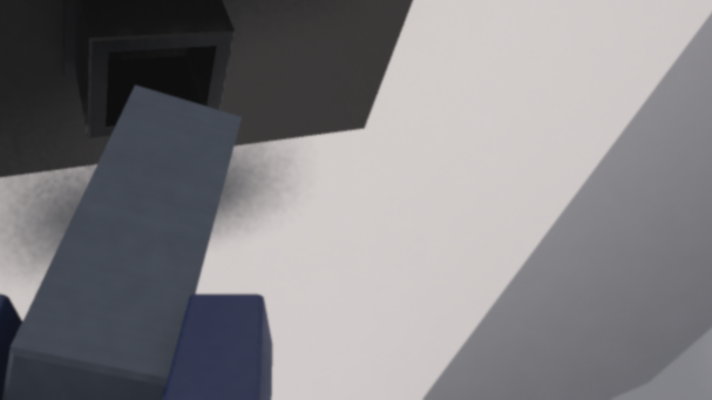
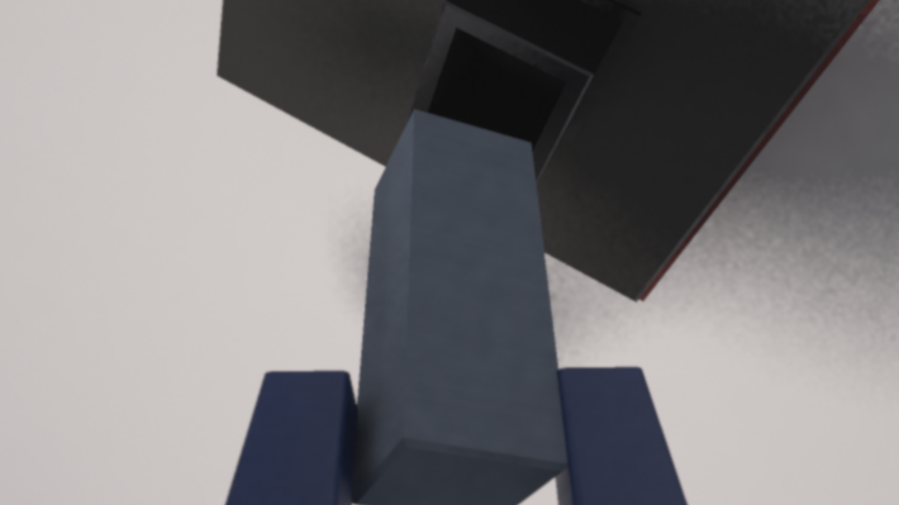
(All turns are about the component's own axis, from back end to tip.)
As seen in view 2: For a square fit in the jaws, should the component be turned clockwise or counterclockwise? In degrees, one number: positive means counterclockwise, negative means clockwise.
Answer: 22.7
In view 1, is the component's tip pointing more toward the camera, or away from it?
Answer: Away
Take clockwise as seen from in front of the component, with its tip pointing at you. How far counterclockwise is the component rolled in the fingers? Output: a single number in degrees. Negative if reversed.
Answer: 22.7
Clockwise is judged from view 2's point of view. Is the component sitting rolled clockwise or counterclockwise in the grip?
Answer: Clockwise
